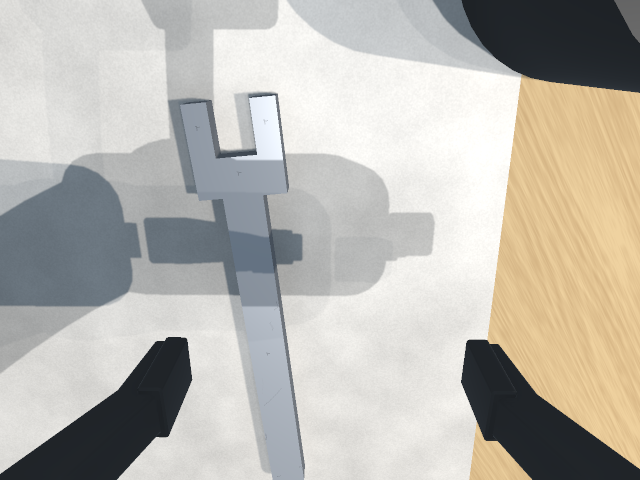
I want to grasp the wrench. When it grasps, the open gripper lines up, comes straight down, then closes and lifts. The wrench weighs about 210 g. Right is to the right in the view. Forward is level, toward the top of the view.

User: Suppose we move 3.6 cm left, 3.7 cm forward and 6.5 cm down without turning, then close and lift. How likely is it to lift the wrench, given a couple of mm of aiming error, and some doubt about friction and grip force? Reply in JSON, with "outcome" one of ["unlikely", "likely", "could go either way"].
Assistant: {"outcome": "could go either way"}

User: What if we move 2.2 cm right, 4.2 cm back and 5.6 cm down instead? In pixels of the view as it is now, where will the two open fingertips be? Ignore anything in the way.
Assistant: (292, 363) and (469, 364)

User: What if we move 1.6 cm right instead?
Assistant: (252, 359) and (526, 361)
